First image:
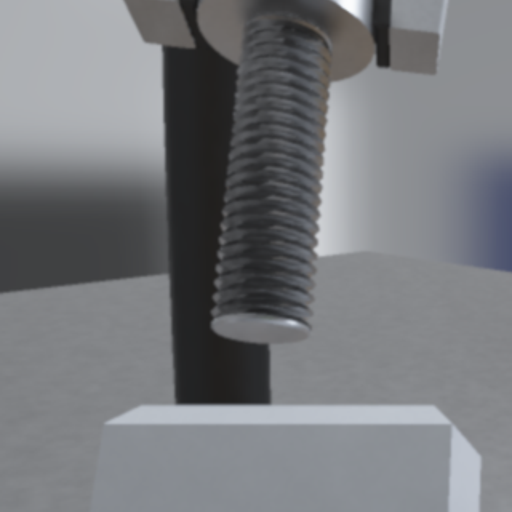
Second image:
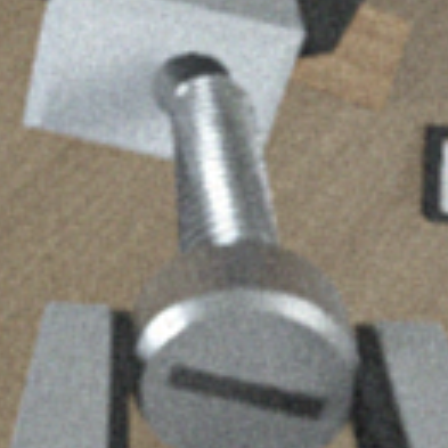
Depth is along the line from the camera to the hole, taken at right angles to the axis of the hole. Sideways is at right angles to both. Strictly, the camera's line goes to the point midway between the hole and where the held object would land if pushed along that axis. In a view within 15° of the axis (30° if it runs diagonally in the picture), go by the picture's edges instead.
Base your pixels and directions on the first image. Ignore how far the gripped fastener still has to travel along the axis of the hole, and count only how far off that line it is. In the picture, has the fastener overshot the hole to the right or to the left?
It has overshot to the left.
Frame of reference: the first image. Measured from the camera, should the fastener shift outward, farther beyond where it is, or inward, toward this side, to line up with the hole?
Outward
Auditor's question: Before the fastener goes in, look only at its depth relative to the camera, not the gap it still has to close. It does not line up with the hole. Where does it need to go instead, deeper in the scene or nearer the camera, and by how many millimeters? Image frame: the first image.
Deeper in the scene, 3 mm
